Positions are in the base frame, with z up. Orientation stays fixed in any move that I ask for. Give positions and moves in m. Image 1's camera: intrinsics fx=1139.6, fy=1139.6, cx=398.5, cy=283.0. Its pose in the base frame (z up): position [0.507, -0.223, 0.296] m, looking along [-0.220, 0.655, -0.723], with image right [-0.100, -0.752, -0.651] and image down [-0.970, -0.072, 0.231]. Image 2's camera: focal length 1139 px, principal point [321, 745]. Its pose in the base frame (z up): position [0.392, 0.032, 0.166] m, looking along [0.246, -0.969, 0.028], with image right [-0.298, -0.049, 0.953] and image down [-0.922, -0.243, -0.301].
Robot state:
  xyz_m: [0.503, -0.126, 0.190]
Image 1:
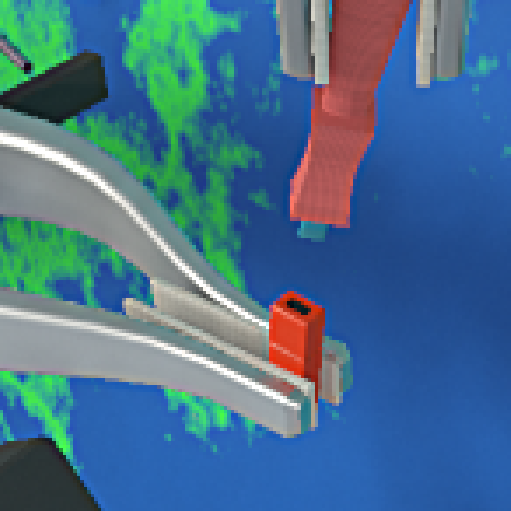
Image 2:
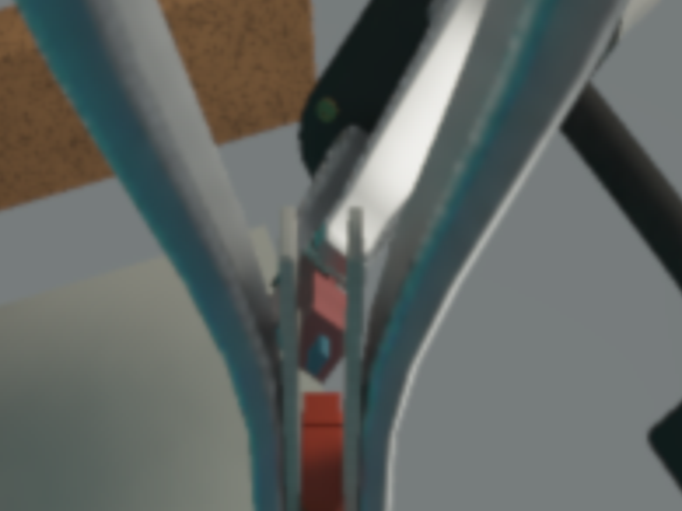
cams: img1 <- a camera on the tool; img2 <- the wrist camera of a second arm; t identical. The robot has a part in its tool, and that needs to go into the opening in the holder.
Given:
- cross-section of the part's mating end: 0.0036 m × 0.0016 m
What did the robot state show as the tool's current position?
[0.503, -0.126, 0.190]
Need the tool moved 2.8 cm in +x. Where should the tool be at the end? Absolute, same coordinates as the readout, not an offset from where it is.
[0.531, -0.126, 0.190]
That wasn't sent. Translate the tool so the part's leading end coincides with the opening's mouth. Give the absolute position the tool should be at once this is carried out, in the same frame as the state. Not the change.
[0.491, -0.118, 0.187]
